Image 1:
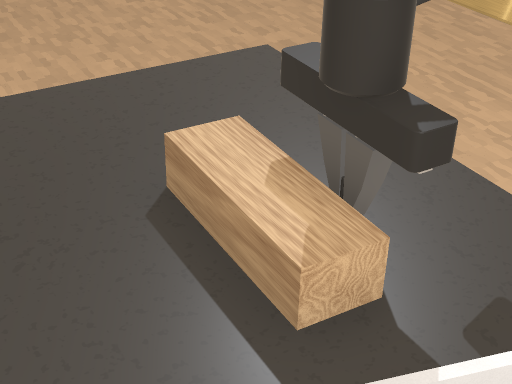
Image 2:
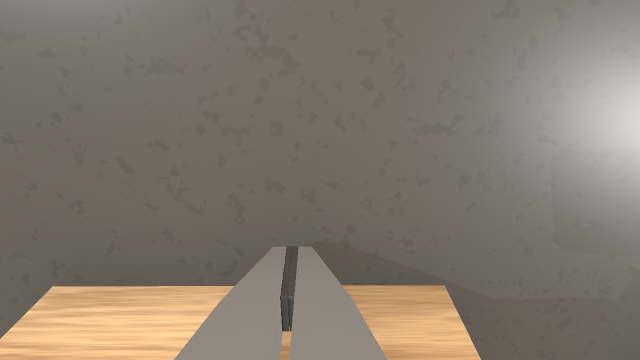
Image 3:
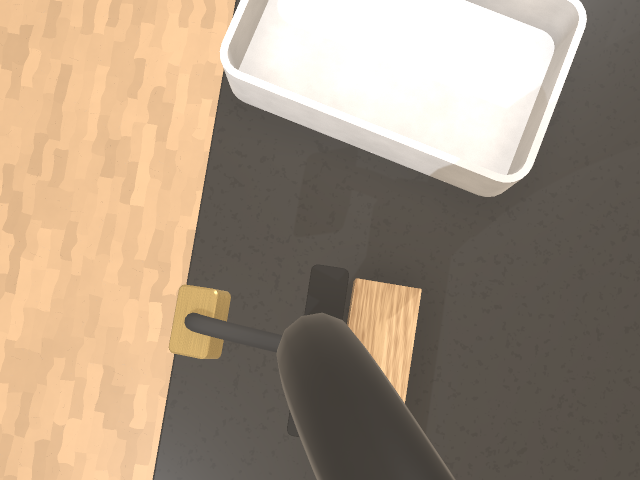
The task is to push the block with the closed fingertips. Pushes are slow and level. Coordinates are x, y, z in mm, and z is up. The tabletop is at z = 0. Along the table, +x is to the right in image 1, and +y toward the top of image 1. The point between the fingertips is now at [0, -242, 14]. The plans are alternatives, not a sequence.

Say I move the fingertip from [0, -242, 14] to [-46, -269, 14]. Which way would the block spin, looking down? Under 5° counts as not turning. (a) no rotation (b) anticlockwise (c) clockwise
c

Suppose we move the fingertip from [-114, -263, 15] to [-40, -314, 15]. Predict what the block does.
It slides, and turns counterclockwise by about 10° (seen from above).

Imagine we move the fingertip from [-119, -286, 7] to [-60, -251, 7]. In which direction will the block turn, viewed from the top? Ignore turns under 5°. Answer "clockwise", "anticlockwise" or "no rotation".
no rotation
